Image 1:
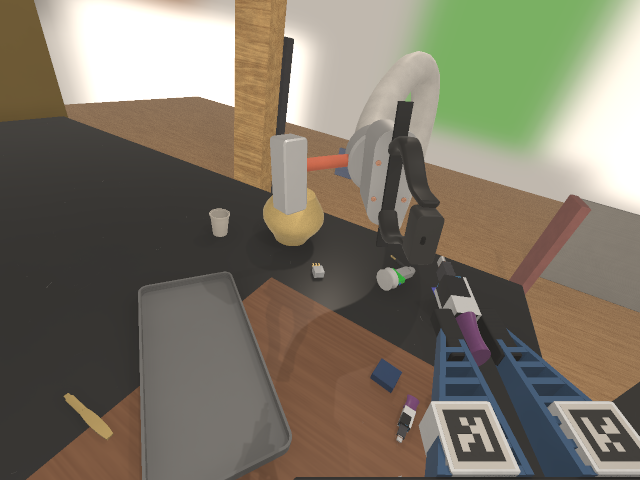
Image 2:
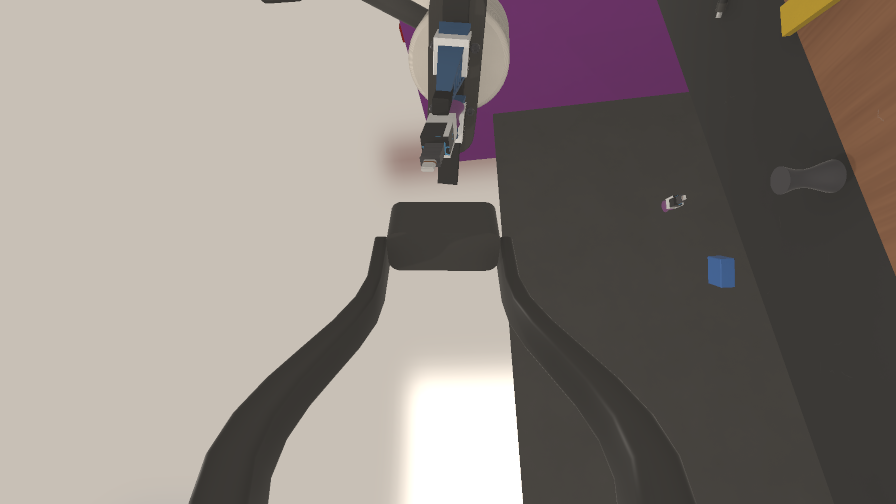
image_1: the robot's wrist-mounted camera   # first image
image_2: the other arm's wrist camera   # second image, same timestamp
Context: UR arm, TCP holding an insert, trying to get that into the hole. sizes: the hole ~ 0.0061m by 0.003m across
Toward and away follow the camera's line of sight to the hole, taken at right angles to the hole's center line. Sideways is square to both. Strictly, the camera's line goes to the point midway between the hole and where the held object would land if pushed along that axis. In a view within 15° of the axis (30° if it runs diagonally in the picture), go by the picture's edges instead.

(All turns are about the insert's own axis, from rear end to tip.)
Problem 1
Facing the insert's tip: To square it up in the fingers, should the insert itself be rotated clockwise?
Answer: yes
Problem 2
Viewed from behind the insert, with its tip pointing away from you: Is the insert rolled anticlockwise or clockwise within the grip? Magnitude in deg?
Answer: clockwise, 6.6°
